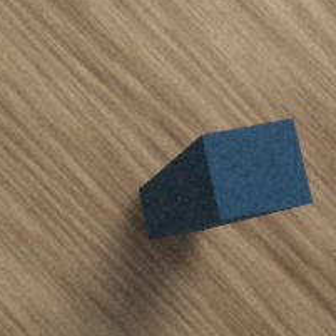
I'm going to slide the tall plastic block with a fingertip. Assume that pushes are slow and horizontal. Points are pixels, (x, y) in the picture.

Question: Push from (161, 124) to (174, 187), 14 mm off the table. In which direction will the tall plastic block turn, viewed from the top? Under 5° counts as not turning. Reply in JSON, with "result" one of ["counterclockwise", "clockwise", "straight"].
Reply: {"result": "straight"}
